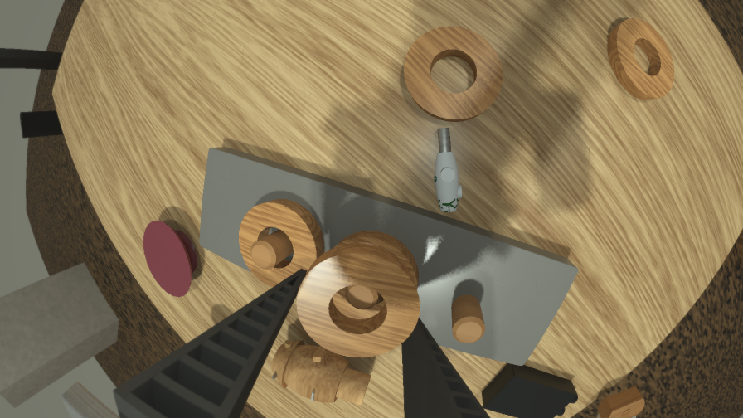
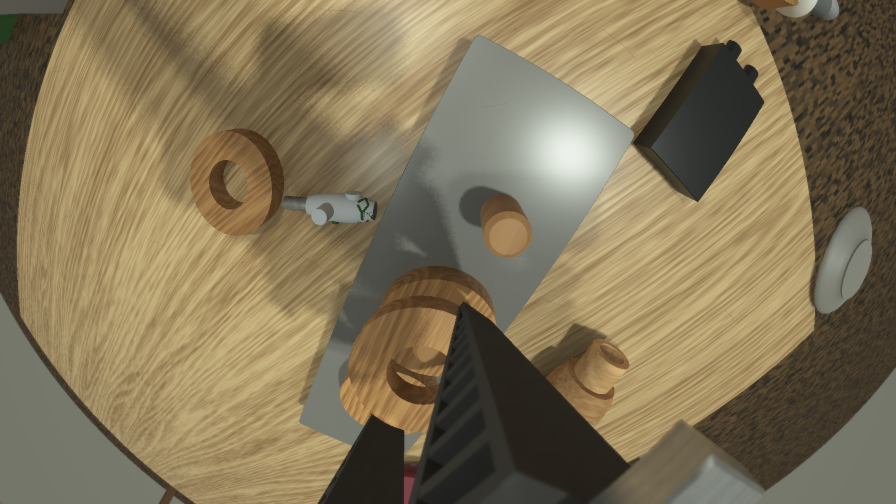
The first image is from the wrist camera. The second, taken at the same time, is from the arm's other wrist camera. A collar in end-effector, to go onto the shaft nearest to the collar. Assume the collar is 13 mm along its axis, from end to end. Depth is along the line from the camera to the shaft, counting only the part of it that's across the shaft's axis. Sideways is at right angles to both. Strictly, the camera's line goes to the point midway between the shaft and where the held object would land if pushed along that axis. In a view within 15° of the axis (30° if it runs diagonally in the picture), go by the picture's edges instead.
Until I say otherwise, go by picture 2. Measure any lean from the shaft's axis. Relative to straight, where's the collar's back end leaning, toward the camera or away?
It's leaning toward the camera.
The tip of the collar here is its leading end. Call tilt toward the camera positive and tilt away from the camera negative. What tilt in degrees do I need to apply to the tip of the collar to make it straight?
+13°
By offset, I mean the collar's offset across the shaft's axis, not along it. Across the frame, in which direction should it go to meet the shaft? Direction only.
right
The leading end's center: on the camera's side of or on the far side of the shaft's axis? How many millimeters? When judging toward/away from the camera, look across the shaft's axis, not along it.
1.3 mm to the camera's side
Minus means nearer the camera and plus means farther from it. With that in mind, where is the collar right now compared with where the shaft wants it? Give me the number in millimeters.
-1.3 mm
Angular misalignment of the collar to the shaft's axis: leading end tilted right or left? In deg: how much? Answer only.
1° left
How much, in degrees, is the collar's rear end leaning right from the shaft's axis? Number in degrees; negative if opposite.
1
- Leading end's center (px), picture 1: (359, 296)
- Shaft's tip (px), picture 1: (360, 297)
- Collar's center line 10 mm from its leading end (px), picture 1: (358, 307)
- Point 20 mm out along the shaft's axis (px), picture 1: (348, 318)
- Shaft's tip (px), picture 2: (433, 353)
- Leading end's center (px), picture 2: (423, 359)
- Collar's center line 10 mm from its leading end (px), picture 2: (421, 372)
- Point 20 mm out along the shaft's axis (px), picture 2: (428, 388)
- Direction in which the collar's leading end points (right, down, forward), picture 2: [0.00, -0.19, 0.98]
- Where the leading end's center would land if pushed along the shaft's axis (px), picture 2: (425, 350)
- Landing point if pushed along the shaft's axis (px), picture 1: (362, 291)
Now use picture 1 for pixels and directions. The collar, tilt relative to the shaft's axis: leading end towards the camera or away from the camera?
Away
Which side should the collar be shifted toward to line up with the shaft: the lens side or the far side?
the far side
